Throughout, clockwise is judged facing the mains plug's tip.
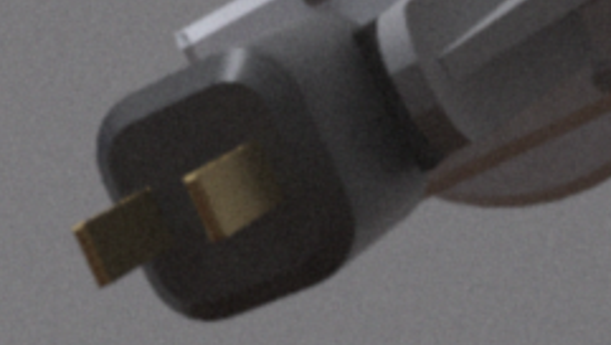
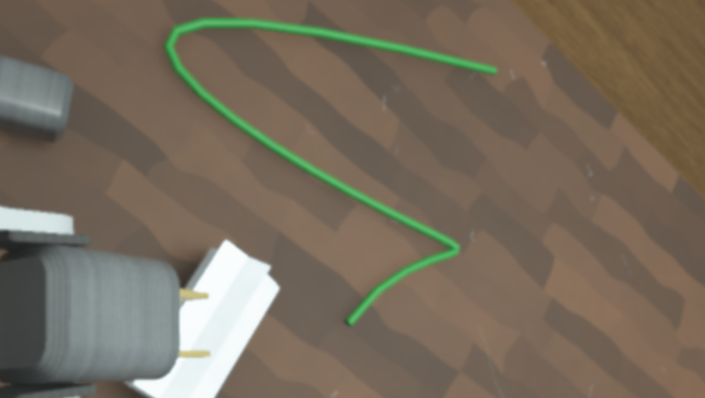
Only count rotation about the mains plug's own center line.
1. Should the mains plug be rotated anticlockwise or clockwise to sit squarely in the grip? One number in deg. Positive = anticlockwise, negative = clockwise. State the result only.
+3.1
